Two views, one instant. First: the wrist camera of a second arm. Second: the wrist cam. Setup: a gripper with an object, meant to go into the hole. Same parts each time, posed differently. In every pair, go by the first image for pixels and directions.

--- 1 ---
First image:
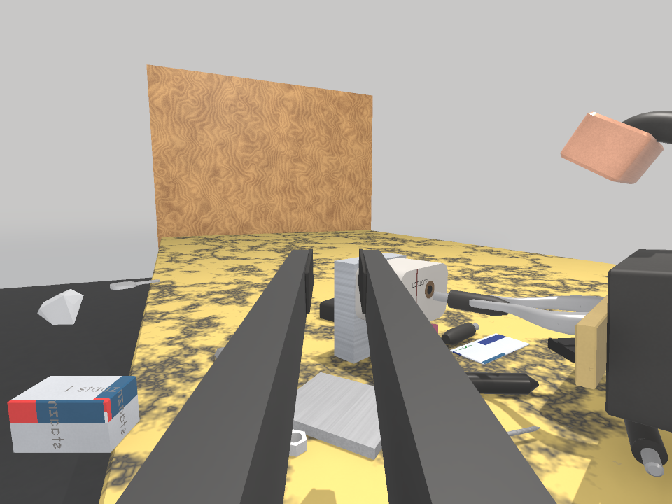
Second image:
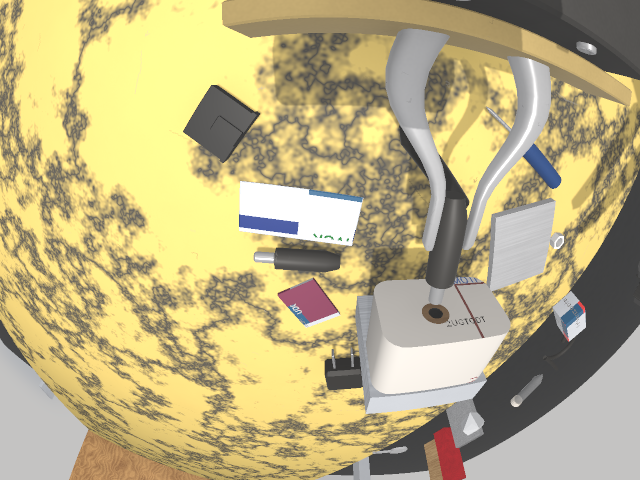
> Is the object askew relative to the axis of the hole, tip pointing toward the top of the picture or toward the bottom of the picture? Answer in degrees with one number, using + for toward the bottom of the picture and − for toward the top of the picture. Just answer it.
1
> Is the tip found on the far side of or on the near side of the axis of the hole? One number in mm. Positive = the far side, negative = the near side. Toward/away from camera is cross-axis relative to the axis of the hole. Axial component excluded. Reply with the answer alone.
1.0
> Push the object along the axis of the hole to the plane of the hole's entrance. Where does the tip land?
(429, 294)

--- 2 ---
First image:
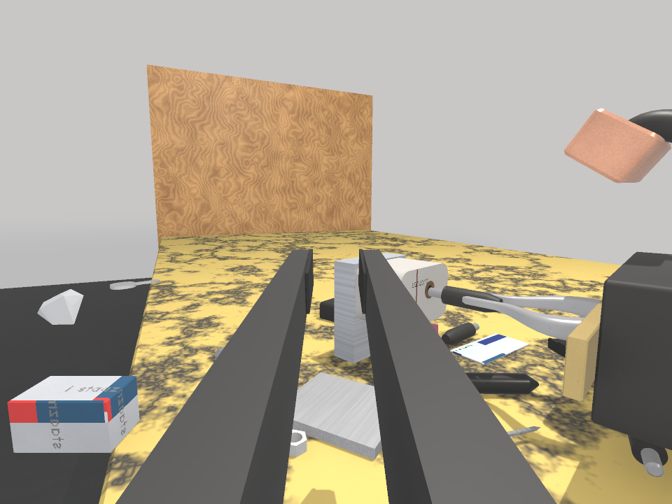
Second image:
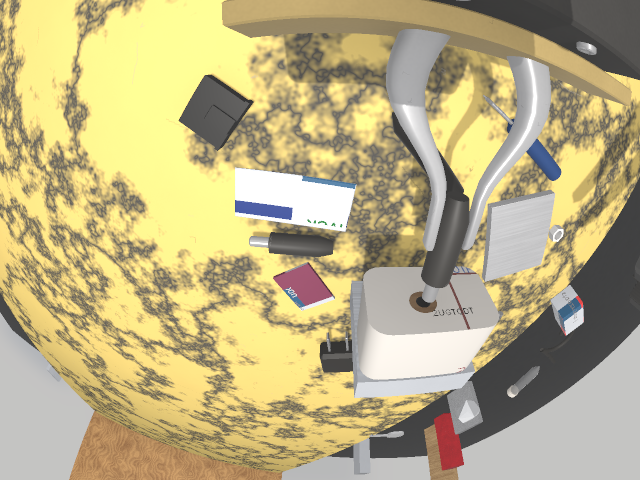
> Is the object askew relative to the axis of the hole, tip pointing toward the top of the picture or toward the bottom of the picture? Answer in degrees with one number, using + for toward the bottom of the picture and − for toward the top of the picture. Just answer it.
0
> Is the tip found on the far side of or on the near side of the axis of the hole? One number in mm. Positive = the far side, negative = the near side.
-1.7
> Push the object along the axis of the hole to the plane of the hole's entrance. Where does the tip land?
(428, 291)

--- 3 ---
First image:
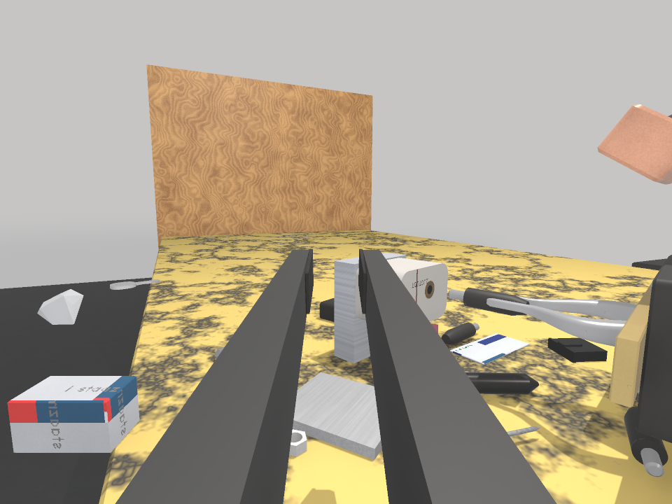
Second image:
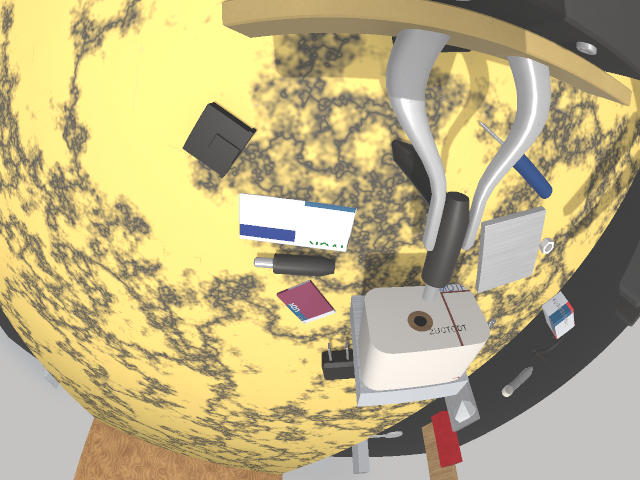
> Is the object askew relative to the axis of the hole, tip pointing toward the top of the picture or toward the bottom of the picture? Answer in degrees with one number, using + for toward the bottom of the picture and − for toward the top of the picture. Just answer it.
0
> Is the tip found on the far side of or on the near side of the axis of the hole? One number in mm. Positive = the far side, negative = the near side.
0.0
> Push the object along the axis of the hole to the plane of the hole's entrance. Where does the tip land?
(429, 289)

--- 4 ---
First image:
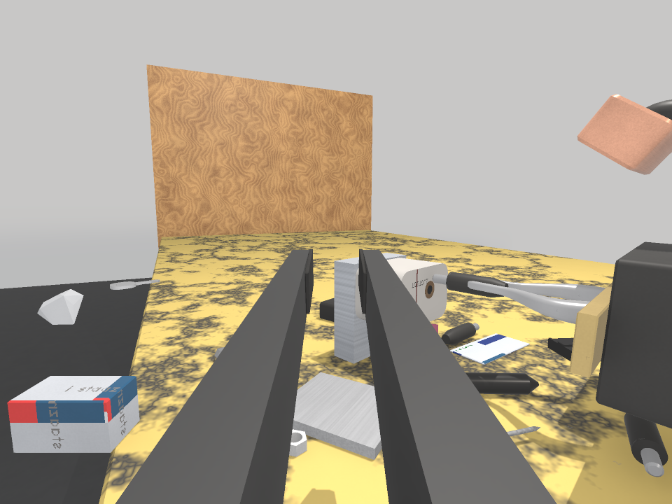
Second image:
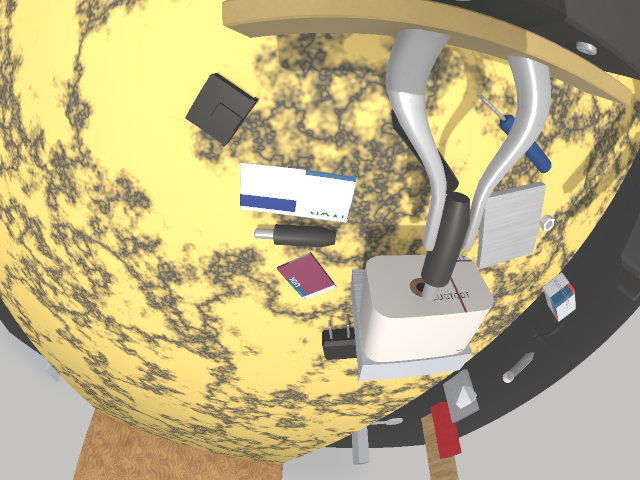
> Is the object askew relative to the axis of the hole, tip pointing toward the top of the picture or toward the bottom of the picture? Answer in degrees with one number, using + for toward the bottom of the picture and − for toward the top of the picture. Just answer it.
0
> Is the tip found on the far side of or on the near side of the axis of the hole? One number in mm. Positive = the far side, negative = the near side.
-1.4
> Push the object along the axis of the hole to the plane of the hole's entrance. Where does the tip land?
(430, 277)
